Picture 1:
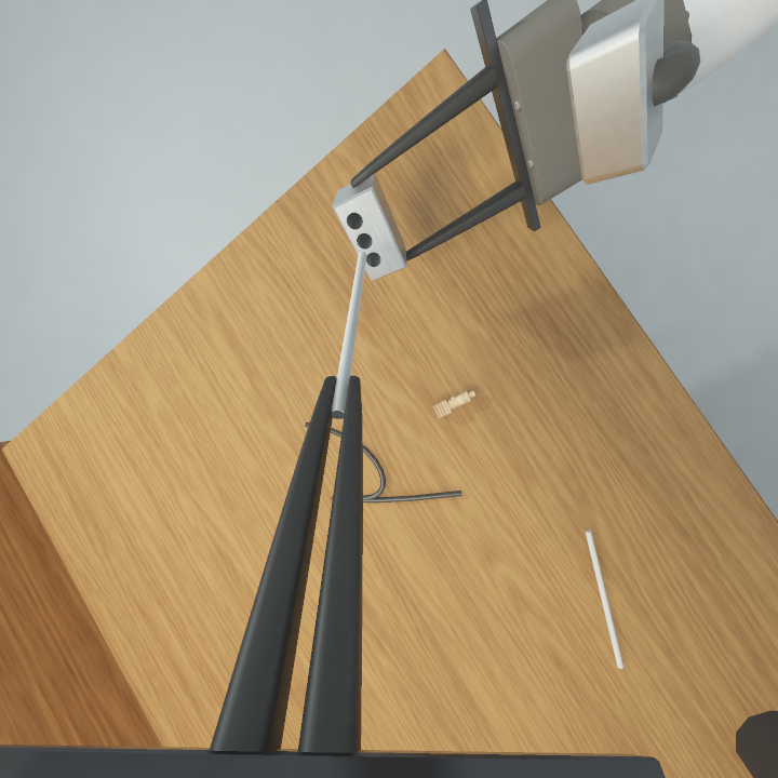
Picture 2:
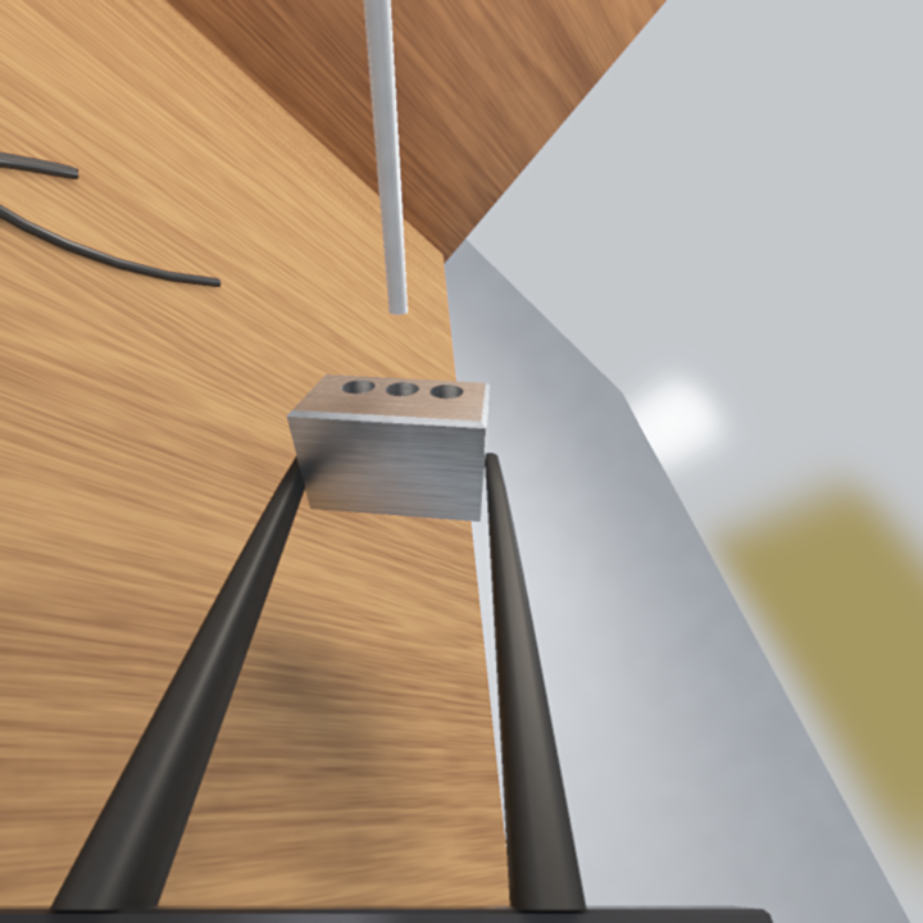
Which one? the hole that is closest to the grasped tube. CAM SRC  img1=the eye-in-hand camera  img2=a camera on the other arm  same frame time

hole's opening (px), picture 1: x=364, y=241
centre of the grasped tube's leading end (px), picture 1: x=362, y=255
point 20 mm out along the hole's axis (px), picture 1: x=362, y=253
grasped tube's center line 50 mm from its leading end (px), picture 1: x=356, y=296
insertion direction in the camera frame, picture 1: [0.01, -0.71, 0.70]
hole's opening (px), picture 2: x=402, y=389
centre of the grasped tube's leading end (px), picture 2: x=398, y=312
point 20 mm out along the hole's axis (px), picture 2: x=397, y=325
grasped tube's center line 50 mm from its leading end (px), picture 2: x=381, y=72
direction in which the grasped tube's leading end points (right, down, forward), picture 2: [-0.02, 0.82, 0.57]
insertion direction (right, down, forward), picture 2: [-0.02, 0.82, 0.57]
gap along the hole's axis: 24.0 mm
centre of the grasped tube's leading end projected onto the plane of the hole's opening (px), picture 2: x=403, y=389
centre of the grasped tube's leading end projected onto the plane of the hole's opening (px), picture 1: x=364, y=240
